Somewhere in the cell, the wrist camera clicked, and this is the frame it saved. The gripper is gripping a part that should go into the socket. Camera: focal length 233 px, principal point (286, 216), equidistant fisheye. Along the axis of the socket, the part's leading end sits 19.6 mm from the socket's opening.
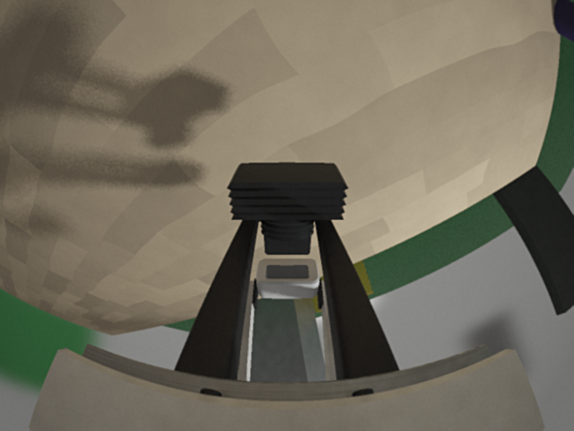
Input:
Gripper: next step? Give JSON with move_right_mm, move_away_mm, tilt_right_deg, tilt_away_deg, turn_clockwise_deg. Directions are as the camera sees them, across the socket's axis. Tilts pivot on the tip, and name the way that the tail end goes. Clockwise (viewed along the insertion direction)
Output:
{"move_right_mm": 0.0, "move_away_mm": 0.0, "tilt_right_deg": 0, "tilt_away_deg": 0, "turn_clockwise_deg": 0}
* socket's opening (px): (287, 271)
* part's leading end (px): (287, 249)
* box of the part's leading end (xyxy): [265, 243, 309, 254]
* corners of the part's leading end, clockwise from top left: (267, 243), (307, 243), (309, 254), (265, 254)
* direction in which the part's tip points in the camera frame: [0.00, 0.84, 0.55]
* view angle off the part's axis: 49°
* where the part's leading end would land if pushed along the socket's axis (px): (287, 271)
